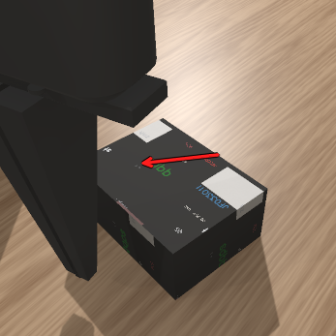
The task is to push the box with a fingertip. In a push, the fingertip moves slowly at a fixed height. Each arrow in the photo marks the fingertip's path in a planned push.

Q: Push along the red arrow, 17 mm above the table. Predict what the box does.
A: It slides, and turns counterclockwise by about 30° (seen from above).
